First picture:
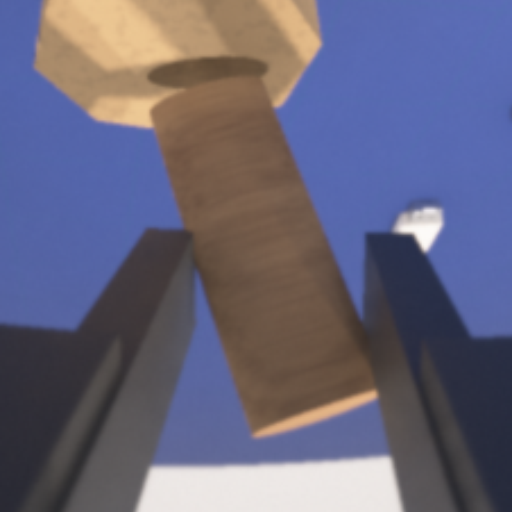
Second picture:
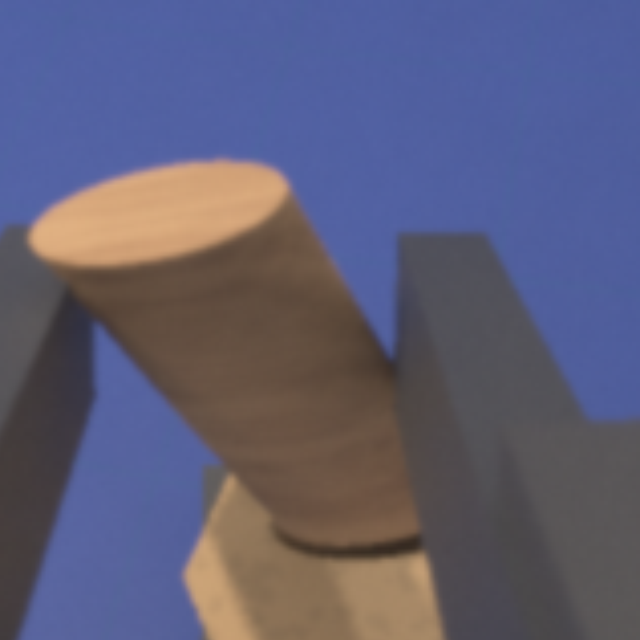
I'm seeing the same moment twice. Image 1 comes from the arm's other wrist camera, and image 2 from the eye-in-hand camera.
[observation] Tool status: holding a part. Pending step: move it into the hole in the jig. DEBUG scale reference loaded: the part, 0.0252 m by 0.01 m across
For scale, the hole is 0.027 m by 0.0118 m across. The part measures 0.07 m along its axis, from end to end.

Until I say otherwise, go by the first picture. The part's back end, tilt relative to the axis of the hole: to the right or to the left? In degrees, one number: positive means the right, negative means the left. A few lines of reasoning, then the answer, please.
Tip at [206, 97]
50 mm back along its center line: [283, 311]
If it were straight, that would be at [216, 325]
The difference has a component of 67.3 px to the right
At about 5.54 px/mm, that's 67.3 / 5.54 = 12.1 mm
Its back end leans asin(12.1 / 50) = 14° that way, so its tip points to the left
Final answer: 14
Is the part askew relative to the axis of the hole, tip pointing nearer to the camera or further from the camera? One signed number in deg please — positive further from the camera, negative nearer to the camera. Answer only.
2
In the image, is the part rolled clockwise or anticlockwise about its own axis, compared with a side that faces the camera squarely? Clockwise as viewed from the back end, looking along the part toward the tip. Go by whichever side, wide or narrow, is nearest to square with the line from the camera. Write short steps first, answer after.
Across its tip, its midline runs from [150, 112] to [261, 81]
Square to the camera, that would run from [152, 115] to [261, 78]
So it's rolled about 6° clockwise
Final answer: Clockwise
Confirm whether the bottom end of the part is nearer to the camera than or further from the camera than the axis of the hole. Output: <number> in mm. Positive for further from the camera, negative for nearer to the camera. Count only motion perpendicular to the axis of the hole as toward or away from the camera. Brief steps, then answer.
The first picture: tip at [206, 97], hole at [207, 73]
The second picture: tip at [372, 507], hole at [371, 519]
Let g be the gap along the axis, d the offset away from the first picture's camera, and s the offset to the right in the first picture
s ≈ -0.4 mm
In the first picture it looks 5.1 mm out along the axis: 0.81 g + 0.58 d = 5.1
In the second picture it looks 1.6 mm out along the axis: 0.41 g + 0.91 d + 0.1 s = 1.6
Solving: g = 7.4 mm, d = -1.5 mm
Final answer: -1.5
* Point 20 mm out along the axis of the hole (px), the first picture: [210, 152]
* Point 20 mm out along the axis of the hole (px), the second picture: [365, 453]
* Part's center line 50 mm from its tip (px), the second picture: [233, 322]
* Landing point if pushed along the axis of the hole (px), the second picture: [374, 529]
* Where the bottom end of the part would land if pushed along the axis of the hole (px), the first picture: [205, 69]
